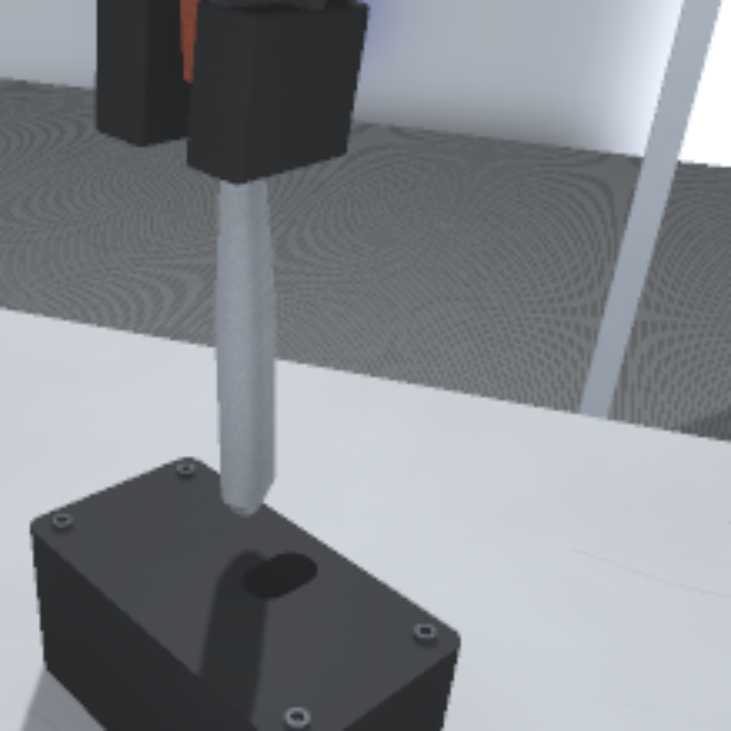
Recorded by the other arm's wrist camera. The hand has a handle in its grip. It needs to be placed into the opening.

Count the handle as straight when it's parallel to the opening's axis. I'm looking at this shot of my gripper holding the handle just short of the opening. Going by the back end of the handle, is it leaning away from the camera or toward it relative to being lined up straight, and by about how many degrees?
Toward the camera, 3°
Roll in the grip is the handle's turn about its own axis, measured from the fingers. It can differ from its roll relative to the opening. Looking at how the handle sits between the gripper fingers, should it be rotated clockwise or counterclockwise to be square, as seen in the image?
Clockwise
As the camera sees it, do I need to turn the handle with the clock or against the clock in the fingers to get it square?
with
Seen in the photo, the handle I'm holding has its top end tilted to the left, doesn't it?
Yes
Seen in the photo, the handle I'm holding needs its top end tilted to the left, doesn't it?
No
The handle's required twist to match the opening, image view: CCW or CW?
CW
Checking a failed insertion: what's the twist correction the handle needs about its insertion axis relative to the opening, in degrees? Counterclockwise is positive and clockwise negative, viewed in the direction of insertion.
-24°
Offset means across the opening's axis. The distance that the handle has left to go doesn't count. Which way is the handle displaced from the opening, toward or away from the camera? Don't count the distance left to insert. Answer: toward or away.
away
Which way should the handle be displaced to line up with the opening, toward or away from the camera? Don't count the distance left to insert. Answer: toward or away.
toward
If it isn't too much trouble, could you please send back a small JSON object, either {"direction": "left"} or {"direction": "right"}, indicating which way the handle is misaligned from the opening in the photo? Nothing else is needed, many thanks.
{"direction": "left"}
